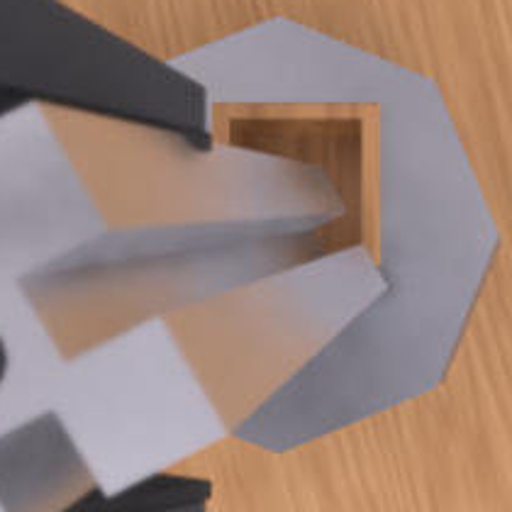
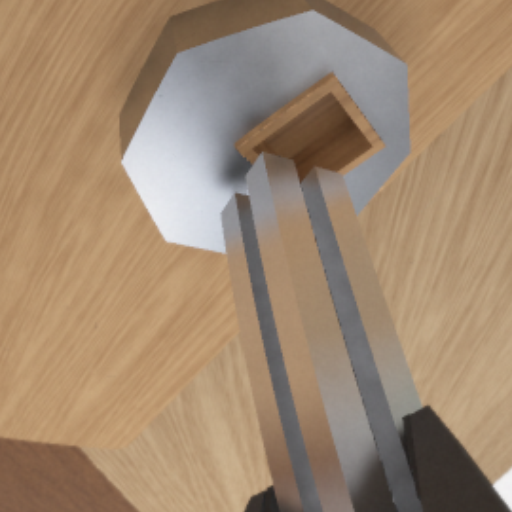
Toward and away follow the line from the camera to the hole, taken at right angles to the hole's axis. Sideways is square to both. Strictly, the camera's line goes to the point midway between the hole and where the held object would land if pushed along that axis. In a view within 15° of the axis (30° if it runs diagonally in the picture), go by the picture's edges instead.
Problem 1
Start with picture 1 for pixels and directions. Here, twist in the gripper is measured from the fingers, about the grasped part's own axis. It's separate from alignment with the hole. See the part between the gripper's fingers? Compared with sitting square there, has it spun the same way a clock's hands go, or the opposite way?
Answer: It has spun the opposite way to a clock's hands, by 27°.
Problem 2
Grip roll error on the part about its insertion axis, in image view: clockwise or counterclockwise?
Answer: counterclockwise
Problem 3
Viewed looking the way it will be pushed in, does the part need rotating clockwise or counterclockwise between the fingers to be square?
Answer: clockwise
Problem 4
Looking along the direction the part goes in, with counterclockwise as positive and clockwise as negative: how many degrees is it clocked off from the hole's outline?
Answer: 27°
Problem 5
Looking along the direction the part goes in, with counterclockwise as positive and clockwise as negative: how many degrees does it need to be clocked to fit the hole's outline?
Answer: -27°
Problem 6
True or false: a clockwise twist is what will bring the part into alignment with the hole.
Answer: True
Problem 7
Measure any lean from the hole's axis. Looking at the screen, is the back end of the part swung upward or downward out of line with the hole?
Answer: downward
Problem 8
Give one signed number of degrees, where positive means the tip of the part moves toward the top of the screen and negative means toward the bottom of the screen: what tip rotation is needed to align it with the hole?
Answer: -6
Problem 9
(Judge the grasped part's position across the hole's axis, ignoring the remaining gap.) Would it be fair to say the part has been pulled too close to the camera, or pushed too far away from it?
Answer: pulled
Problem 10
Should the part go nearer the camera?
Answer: No
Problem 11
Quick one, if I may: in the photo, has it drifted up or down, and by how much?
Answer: Down, 15.1 mm
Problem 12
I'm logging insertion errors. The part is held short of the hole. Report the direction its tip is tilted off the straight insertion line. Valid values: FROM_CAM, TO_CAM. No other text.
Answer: FROM_CAM
